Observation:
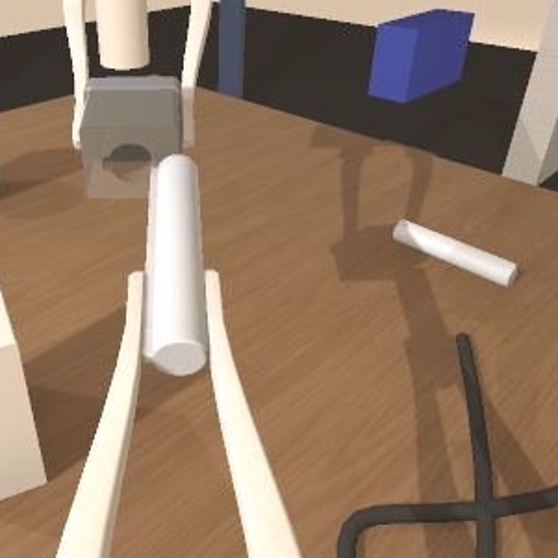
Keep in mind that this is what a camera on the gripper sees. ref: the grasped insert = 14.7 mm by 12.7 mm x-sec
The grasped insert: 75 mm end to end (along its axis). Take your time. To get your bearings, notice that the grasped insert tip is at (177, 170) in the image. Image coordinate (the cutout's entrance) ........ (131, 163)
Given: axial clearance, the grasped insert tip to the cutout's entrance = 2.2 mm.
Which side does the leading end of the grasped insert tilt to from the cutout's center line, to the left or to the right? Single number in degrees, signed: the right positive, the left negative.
0.4

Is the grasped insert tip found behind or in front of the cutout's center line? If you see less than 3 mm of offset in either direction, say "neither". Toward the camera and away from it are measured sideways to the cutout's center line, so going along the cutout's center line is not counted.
neither

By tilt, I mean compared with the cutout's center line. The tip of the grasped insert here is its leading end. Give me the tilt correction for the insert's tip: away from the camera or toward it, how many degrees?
Away from the camera, 1.6°
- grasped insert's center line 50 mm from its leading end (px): (178, 280)
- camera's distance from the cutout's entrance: 18.7 cm
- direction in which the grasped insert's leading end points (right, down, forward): [-0.02, -0.65, 0.76]
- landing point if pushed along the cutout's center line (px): (177, 166)
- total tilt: 1.6 degrees
